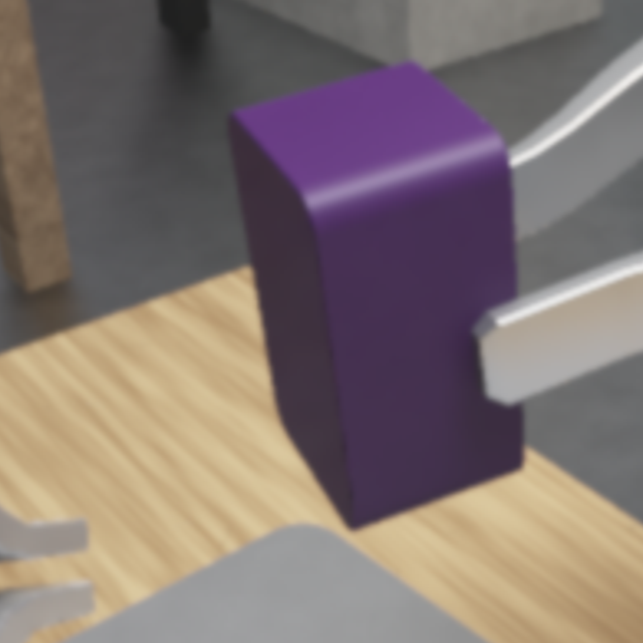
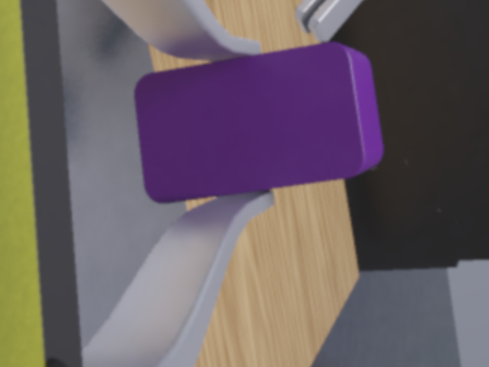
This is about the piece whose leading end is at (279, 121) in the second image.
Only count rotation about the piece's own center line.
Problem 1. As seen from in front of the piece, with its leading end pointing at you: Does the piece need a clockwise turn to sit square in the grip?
No
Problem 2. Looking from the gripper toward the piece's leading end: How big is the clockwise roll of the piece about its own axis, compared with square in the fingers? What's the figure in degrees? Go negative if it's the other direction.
-3
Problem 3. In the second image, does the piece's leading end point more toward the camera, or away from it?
Away
